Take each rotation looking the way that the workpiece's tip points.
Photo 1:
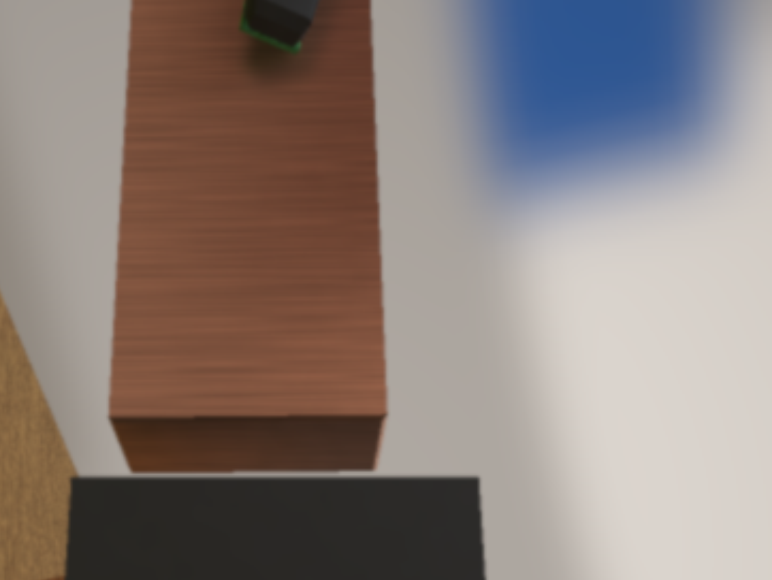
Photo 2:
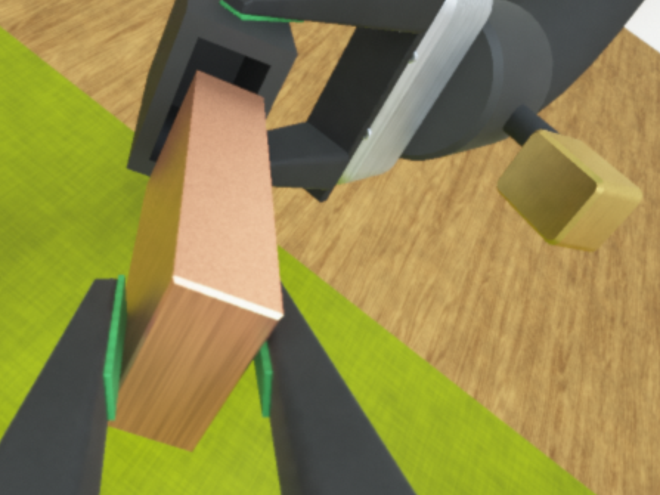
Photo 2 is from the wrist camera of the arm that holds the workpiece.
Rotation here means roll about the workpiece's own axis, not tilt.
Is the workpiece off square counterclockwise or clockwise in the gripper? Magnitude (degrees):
clockwise, 23°
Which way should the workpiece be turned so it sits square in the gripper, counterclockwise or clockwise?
counterclockwise
